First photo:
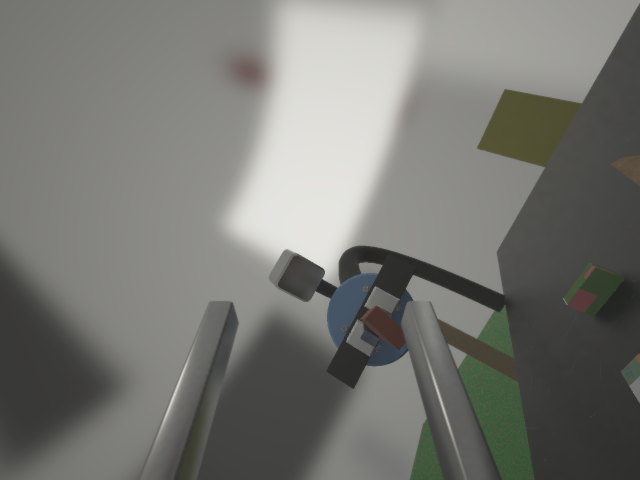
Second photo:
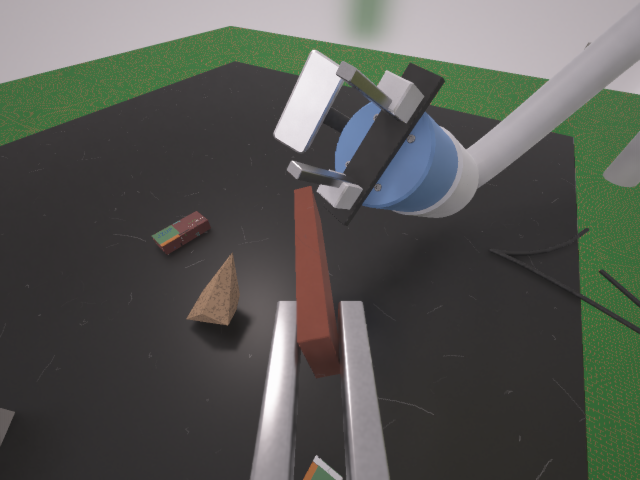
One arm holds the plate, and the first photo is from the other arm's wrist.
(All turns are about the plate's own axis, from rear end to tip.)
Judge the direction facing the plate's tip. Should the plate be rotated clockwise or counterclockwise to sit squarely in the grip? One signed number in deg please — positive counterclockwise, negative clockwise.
13
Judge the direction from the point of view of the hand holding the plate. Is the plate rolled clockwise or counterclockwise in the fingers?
counterclockwise
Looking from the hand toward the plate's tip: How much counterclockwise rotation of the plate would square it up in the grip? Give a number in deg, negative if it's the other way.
-13
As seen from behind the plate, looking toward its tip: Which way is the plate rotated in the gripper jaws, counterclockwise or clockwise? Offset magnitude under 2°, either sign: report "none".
counterclockwise
